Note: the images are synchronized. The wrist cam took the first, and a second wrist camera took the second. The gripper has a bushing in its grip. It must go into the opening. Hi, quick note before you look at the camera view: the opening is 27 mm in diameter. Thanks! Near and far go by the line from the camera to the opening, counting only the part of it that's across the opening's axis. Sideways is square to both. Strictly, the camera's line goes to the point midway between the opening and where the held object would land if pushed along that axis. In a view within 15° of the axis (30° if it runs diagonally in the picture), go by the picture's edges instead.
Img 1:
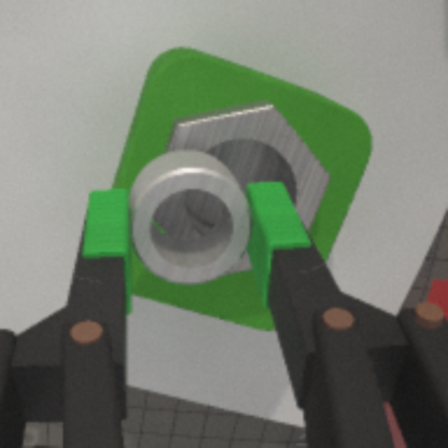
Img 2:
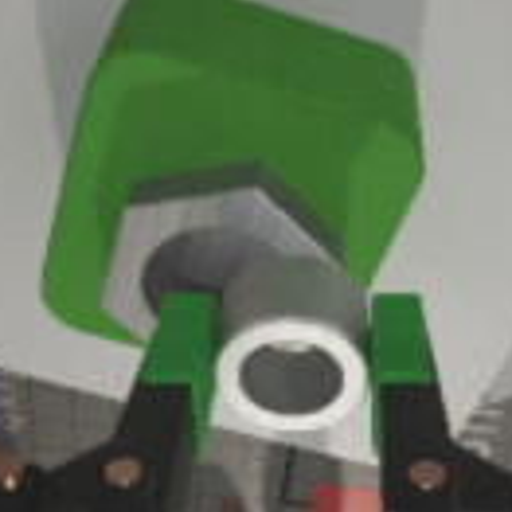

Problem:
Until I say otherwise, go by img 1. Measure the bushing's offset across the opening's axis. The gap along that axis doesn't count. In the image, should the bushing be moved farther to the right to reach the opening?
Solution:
Yes
